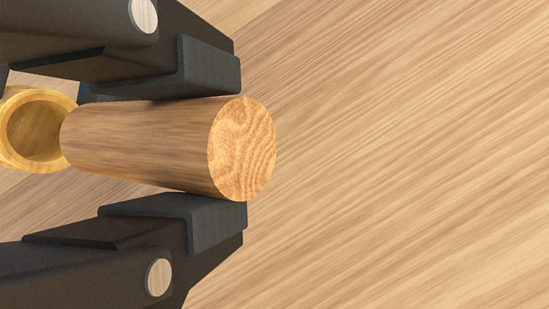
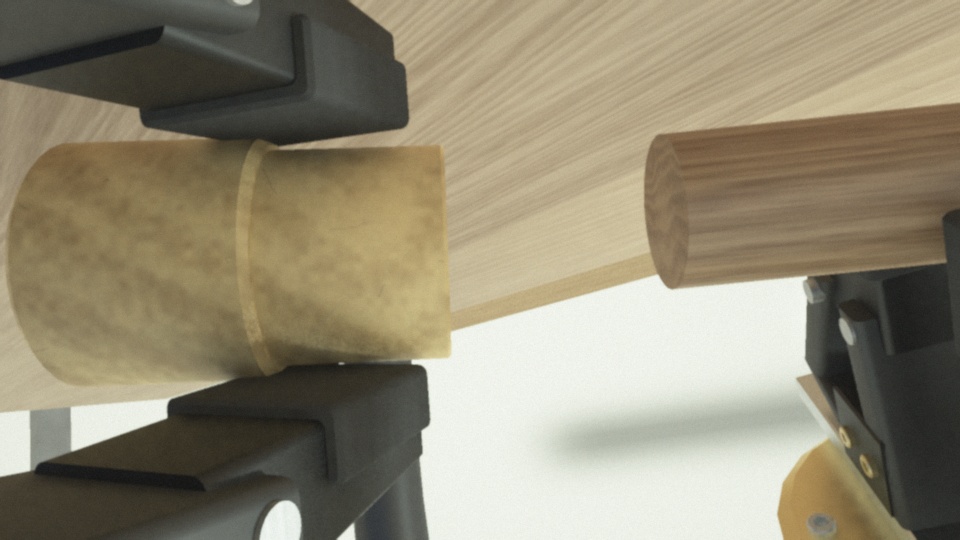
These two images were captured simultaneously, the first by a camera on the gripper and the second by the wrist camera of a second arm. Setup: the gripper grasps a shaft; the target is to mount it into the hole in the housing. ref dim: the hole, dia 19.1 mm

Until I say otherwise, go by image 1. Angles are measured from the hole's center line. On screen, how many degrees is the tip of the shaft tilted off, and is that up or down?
3°, down

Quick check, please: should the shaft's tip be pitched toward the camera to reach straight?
No

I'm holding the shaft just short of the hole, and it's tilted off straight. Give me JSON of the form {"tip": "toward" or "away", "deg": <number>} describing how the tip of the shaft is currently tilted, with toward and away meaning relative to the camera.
{"tip": "toward", "deg": 4}

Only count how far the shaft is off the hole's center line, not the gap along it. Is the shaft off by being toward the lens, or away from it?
Away from the lens, 4.0 mm.

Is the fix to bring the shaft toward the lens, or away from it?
Toward the lens, 4.0 mm.
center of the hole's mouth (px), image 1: (45, 131)
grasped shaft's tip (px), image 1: (96, 138)
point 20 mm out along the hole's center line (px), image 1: (71, 136)
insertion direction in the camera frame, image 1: [-0.74, -0.11, 0.66]
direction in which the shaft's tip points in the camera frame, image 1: [-0.80, -0.07, 0.60]
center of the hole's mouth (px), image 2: (447, 252)
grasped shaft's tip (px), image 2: (663, 212)
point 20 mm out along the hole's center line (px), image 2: (610, 246)
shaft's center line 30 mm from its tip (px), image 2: (914, 187)
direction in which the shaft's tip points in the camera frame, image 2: [-0.99, 0.10, 0.03]
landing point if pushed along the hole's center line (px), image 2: (446, 220)
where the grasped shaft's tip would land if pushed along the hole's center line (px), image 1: (60, 132)
